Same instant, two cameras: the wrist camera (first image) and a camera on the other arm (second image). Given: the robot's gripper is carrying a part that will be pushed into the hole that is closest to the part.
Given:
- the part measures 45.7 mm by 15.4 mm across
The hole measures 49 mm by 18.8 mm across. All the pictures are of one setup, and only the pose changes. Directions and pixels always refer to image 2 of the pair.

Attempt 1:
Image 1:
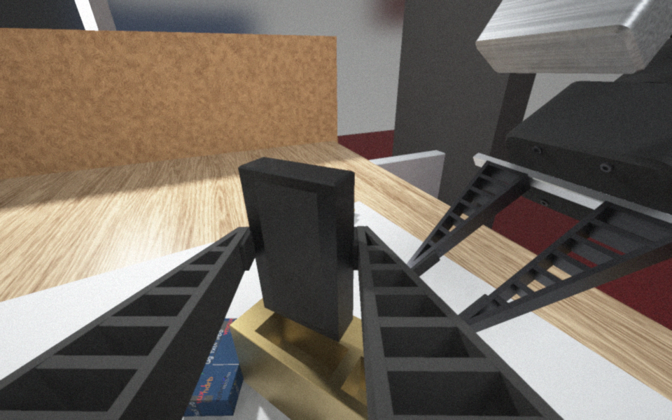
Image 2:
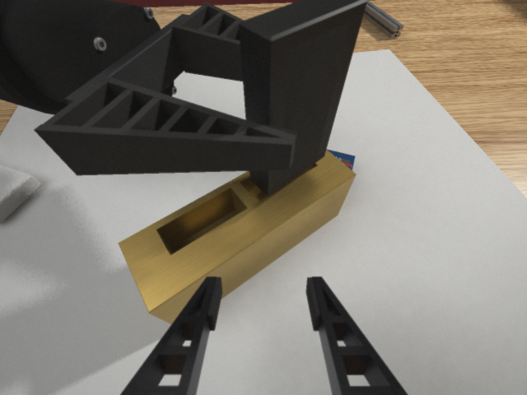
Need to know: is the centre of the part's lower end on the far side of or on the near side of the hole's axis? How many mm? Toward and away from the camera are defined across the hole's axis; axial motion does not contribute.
5.5 mm to the near side

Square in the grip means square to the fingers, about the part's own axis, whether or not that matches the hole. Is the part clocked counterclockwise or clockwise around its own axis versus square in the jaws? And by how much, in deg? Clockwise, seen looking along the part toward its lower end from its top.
27.7 deg clockwise

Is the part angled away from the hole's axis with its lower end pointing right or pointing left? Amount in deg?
0.4 deg left
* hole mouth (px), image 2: (279, 173)
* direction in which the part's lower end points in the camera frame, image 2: [0.00, 0.57, 0.82]

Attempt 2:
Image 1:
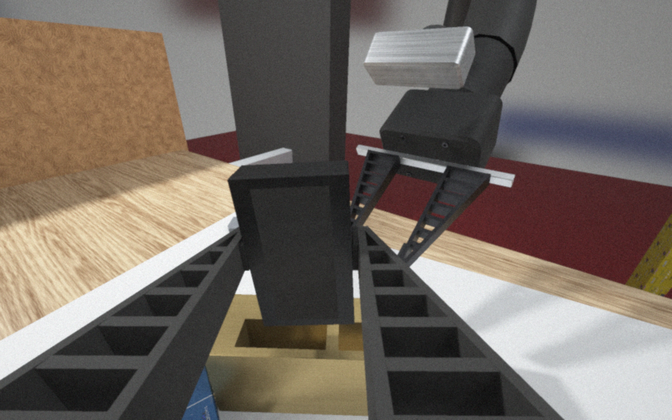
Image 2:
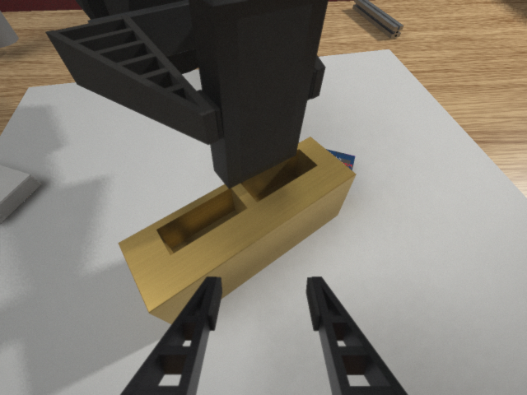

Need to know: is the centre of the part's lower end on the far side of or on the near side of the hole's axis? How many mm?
8.0 mm to the near side

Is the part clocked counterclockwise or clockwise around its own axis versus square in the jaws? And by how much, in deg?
0.0 deg

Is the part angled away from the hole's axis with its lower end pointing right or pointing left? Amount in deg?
3.6 deg left
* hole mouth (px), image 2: (279, 173)
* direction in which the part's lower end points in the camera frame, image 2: [-0.05, 0.60, 0.80]

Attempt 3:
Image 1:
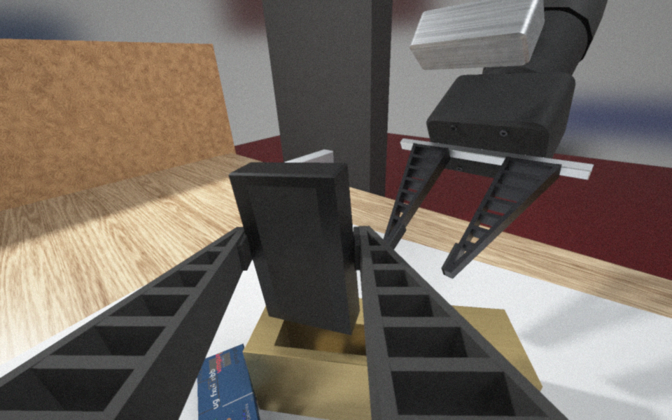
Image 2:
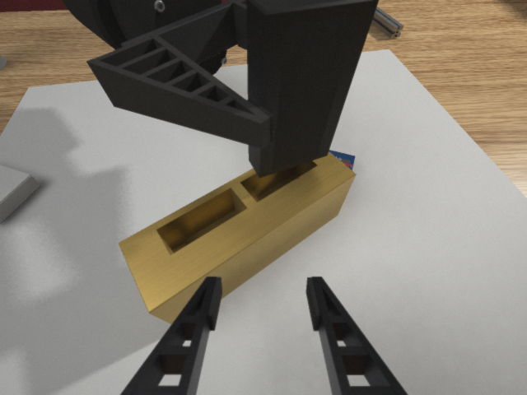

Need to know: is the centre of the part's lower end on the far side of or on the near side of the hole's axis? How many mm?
1.7 mm to the far side

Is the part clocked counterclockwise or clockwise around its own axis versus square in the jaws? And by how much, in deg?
18.5 deg clockwise

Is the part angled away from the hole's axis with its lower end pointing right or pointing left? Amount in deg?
2.6 deg left
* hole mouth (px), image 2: (279, 173)
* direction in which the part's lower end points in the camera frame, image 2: [-0.04, 0.59, 0.81]

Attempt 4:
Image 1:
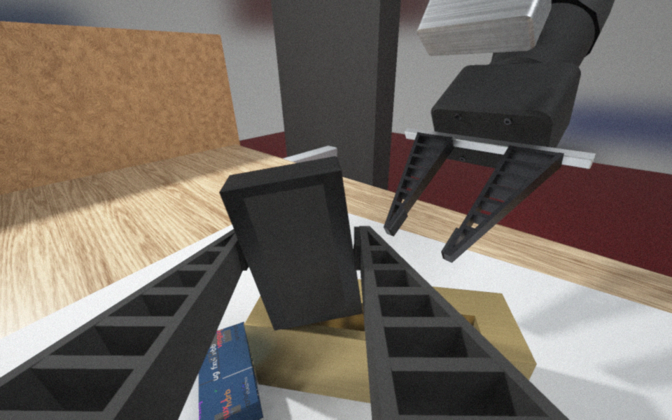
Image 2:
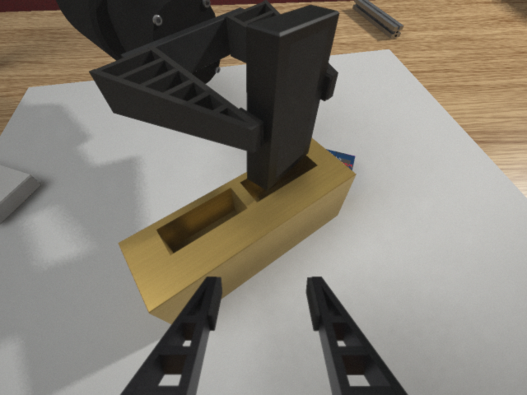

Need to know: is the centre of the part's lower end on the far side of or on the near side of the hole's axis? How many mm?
3.5 mm to the far side

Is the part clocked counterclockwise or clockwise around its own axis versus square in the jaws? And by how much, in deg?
7.3 deg counterclockwise

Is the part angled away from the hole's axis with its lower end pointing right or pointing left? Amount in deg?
2.6 deg left
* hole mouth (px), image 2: (279, 173)
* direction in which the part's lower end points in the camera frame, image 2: [-0.05, 0.66, 0.75]
